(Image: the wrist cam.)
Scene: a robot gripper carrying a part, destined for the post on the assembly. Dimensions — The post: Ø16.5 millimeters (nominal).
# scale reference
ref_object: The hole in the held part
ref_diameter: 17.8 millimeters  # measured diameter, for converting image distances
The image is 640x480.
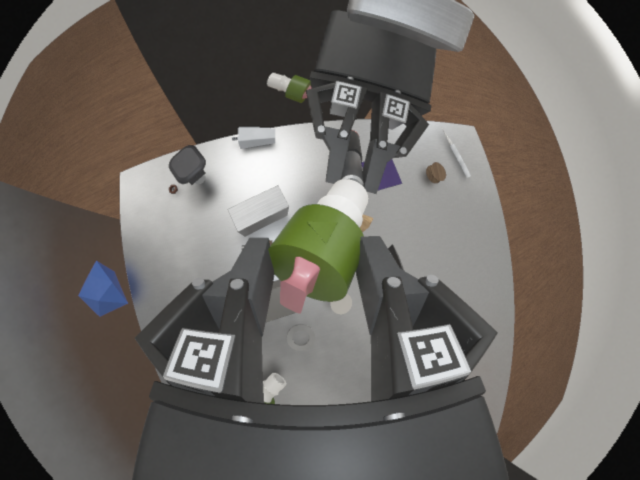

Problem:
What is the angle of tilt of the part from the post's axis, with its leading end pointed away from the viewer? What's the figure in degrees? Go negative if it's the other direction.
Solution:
-4
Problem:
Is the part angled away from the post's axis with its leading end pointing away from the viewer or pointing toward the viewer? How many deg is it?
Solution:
Toward, 4°
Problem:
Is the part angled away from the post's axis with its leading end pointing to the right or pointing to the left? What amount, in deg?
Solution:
Right, 18°
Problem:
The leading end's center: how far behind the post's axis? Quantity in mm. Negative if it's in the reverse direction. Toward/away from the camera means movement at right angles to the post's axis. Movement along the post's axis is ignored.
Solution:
0.8
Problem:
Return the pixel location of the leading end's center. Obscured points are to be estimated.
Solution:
[349, 195]
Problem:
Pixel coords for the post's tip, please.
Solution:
[351, 186]
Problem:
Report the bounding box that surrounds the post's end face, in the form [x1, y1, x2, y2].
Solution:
[341, 178, 361, 195]
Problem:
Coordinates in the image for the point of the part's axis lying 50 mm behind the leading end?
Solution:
[318, 252]
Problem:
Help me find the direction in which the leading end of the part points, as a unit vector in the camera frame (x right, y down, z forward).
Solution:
[0.40, -0.69, 0.60]
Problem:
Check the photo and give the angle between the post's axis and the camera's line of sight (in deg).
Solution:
30°
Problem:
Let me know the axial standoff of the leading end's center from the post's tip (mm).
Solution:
10.1 mm
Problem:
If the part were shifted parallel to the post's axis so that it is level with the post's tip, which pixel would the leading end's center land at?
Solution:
[349, 187]
